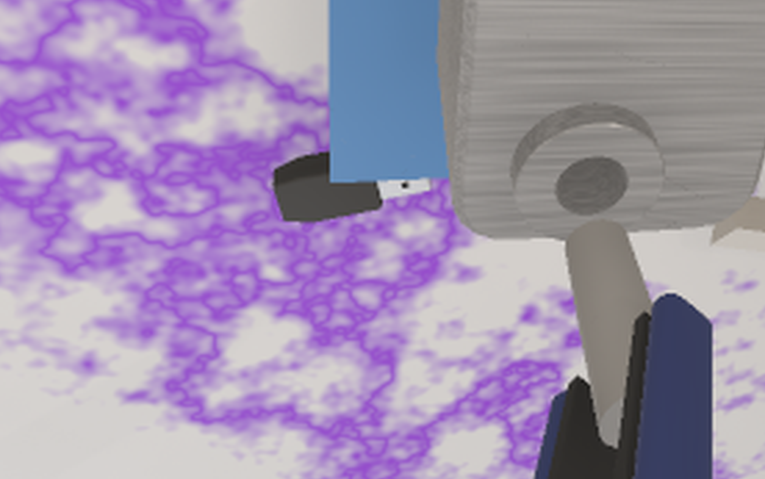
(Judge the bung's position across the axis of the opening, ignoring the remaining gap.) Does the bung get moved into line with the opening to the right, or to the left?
right
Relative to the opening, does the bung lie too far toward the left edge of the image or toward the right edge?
It lies too far toward the left edge.
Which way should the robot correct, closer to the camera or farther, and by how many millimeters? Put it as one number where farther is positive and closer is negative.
-4.5 mm
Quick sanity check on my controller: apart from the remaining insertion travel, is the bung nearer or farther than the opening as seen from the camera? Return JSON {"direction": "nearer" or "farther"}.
{"direction": "farther"}
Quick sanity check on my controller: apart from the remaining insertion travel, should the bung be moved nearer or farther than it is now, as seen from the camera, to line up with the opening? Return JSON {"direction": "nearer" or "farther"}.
{"direction": "nearer"}
